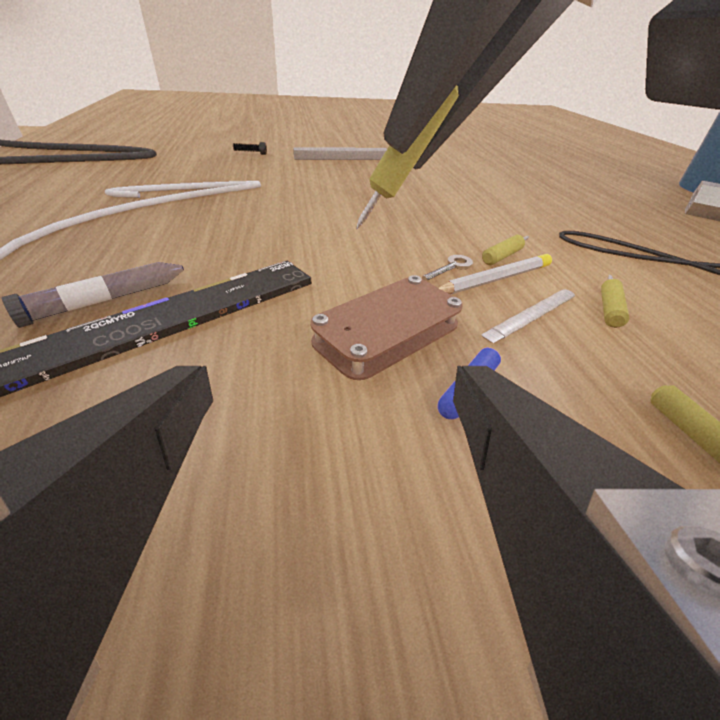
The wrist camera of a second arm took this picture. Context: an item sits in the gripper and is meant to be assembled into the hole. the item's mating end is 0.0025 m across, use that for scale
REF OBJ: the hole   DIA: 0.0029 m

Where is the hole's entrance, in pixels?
[347, 328]
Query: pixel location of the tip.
[356, 229]
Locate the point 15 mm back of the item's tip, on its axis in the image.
[379, 191]
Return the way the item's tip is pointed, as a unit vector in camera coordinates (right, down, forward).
[-0.55, 0.76, 0.34]
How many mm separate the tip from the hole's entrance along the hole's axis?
44.1 mm
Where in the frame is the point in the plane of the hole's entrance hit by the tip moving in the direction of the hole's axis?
[351, 326]
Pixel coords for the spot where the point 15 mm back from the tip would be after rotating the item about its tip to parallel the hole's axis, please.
[358, 186]
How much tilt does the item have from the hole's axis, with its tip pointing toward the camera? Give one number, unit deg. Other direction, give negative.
+17
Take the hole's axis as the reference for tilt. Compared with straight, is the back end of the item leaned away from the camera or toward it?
Away from the camera
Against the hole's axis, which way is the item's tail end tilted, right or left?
right
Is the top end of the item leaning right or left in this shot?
Right.
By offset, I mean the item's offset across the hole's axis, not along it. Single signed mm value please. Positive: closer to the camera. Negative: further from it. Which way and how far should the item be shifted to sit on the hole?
1.5
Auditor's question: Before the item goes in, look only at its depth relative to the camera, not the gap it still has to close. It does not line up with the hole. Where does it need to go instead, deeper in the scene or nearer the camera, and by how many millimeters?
Nearer the camera, 1.5 mm
